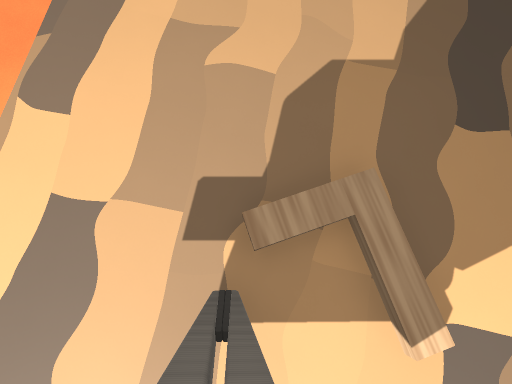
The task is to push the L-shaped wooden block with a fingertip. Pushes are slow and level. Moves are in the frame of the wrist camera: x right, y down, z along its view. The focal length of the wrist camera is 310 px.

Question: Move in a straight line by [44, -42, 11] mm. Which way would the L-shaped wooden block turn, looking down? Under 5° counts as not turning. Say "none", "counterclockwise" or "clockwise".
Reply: clockwise

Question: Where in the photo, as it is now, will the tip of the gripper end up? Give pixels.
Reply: [324, 194]

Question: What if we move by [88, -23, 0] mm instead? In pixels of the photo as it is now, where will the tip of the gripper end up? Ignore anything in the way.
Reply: [436, 239]

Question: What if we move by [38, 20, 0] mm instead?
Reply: [317, 343]
